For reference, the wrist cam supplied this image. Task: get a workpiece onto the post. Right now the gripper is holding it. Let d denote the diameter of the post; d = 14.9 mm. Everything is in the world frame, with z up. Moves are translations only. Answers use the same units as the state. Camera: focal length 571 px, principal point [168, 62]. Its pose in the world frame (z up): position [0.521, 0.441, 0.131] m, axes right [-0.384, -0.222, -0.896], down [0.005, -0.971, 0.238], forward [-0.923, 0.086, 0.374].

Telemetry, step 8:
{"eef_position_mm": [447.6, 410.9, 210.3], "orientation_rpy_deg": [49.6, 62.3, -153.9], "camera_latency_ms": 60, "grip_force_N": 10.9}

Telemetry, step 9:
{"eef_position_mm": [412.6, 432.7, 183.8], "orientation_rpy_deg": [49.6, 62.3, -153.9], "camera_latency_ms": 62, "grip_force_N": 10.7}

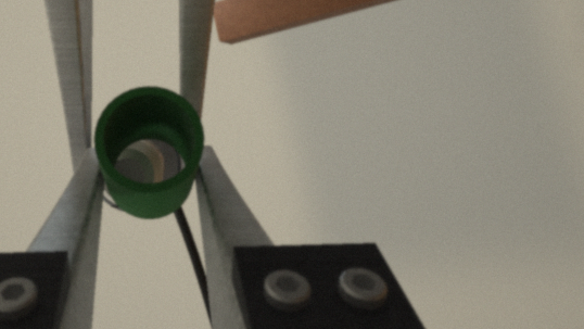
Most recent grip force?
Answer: 10.7 N
